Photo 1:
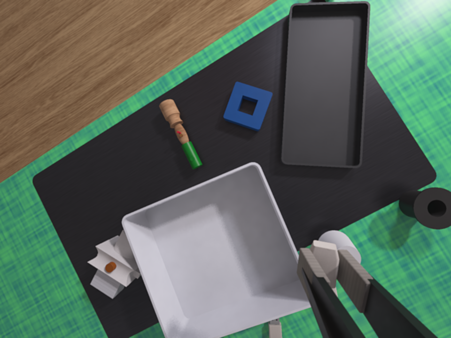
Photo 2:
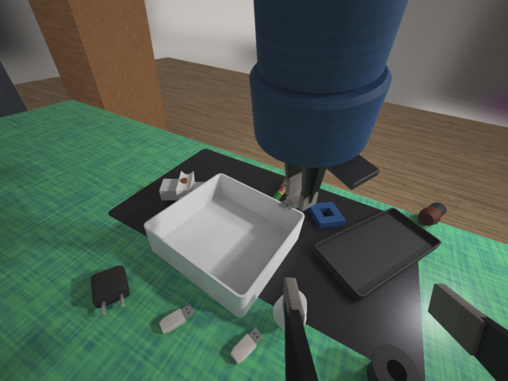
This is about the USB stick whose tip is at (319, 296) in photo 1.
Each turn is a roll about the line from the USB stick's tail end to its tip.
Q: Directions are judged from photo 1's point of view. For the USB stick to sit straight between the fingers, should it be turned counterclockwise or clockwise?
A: counterclockwise
